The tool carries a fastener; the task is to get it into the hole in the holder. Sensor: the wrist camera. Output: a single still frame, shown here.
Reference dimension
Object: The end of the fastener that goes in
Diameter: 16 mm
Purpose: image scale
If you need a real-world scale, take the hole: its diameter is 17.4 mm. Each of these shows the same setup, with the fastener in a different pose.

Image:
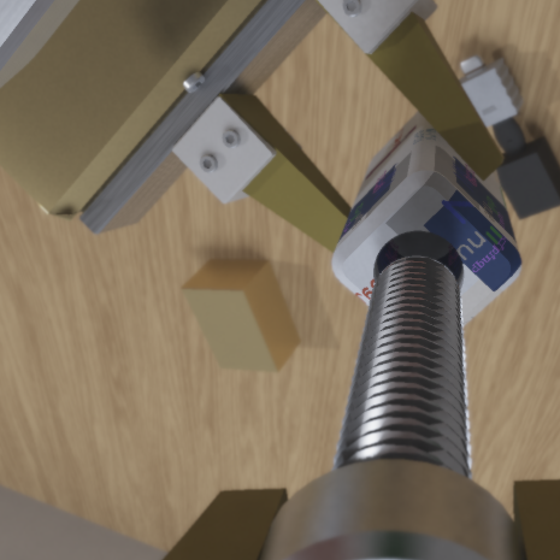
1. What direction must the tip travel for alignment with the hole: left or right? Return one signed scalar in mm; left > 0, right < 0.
0.0
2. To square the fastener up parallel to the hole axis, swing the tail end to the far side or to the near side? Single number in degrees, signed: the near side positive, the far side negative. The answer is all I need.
0.0
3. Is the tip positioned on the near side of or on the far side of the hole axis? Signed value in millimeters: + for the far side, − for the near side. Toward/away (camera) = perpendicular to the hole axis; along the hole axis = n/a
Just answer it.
0.0
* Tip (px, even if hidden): x=417, y=295
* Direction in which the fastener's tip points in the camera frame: [-0.03, -0.43, 0.90]

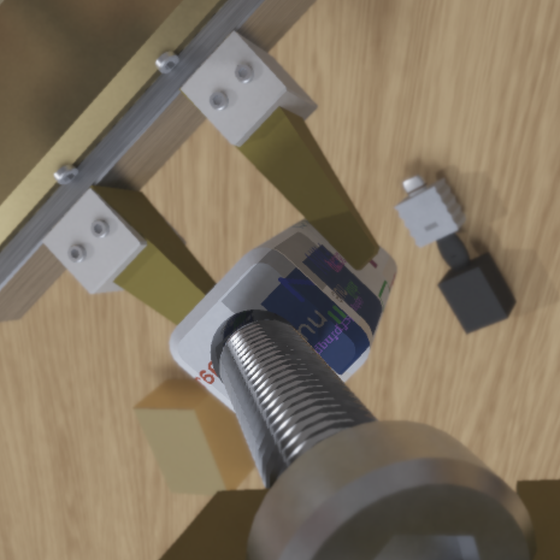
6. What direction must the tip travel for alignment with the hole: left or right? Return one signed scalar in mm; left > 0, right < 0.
2.1
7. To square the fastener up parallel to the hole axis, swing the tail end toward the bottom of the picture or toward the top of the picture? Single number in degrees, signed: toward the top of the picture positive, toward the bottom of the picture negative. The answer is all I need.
-0.9
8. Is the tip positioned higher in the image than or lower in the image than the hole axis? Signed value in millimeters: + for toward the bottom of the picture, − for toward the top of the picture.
-0.1
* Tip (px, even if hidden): x=265, y=361
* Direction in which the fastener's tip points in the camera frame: [-0.41, -0.22, 0.88]

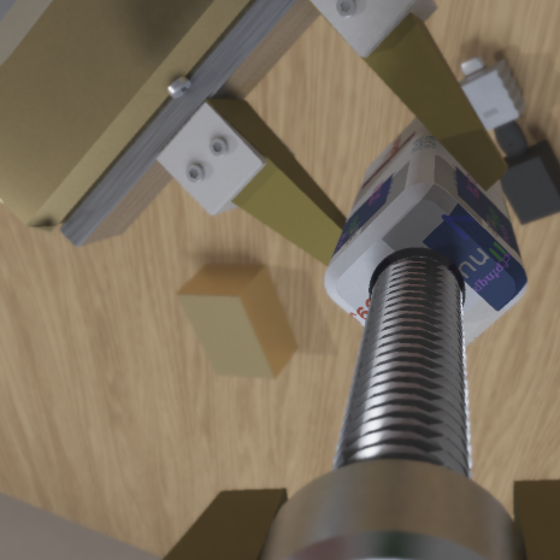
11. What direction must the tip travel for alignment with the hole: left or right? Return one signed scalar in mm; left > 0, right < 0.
0.1
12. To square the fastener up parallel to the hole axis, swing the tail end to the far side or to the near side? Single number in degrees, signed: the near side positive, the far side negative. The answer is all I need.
0.0
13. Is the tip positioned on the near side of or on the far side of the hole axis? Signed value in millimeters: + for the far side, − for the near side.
0.2
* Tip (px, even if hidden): x=417, y=295
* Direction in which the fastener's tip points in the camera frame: [-0.03, -0.43, 0.90]

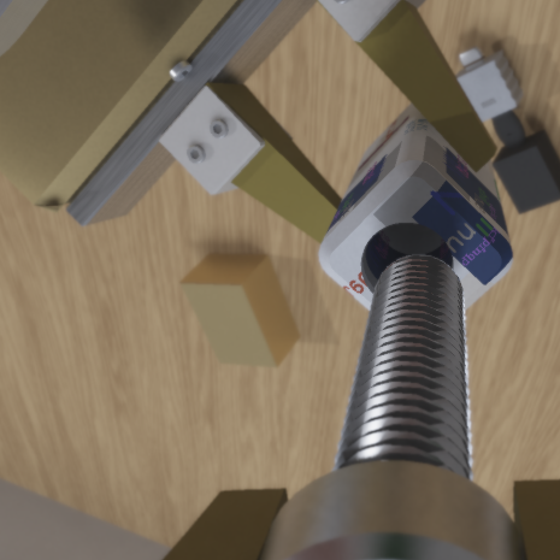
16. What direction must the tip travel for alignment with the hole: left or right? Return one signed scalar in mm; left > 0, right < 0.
2.7
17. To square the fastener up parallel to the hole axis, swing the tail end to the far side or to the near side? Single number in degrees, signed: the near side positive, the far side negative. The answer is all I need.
0.0
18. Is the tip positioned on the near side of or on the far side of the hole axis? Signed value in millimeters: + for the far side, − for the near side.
1.7
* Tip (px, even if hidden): x=419, y=294
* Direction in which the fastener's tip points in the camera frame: [-0.02, -0.44, 0.90]
